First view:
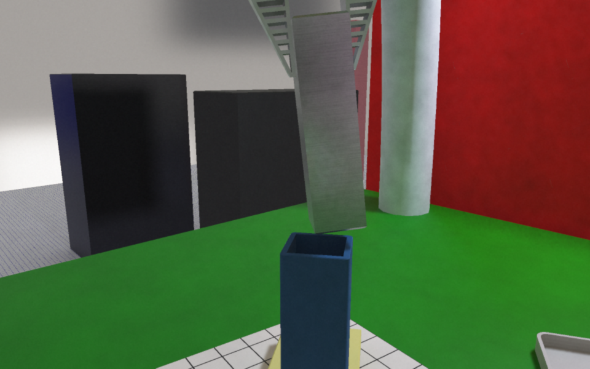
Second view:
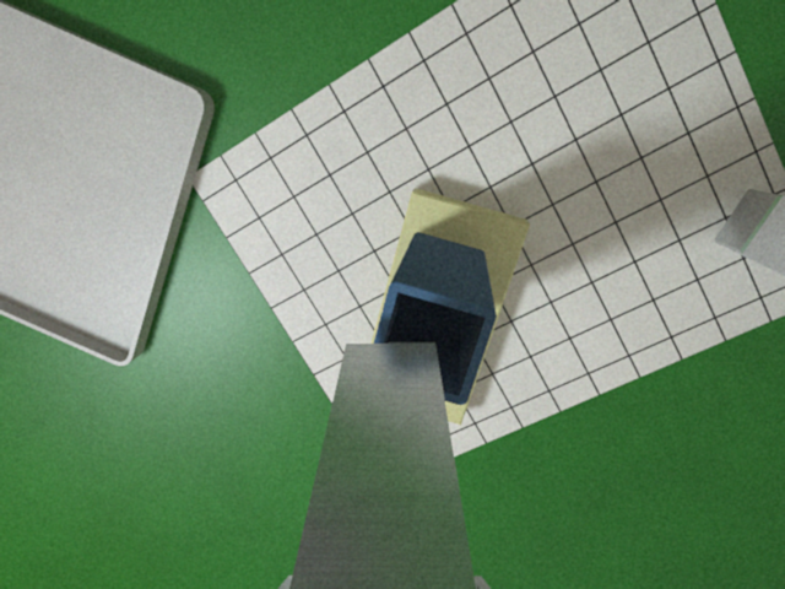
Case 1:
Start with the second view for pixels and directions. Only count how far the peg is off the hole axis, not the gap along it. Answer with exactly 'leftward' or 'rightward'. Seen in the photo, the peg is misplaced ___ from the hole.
leftward

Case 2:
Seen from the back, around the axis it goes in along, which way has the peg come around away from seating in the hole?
Counterclockwise

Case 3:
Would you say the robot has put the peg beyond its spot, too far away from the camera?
Yes

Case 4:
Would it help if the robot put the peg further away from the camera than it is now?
No

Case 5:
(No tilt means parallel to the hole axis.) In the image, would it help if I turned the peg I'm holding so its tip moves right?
Yes

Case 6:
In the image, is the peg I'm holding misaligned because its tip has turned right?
No
